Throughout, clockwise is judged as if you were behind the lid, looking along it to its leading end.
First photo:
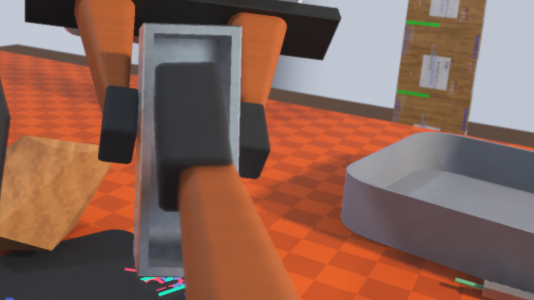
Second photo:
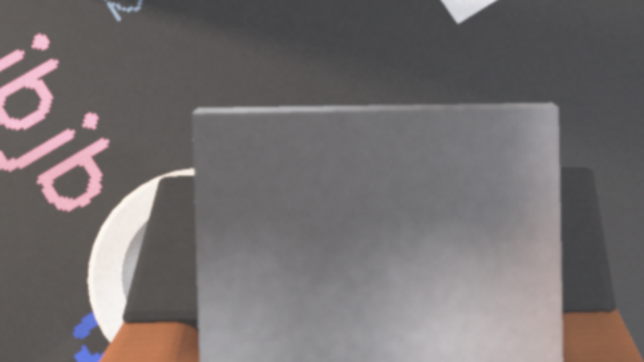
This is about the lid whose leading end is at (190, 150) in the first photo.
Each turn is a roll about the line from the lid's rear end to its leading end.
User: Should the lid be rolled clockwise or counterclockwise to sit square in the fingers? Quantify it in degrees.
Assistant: 6 degrees counterclockwise
